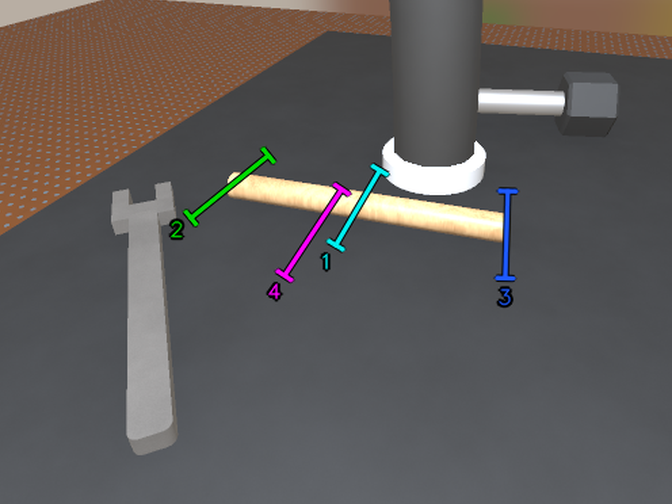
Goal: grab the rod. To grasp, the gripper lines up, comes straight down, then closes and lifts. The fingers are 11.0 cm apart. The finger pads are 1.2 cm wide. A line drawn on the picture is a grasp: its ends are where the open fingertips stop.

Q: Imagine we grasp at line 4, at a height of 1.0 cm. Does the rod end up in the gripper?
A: Yes.
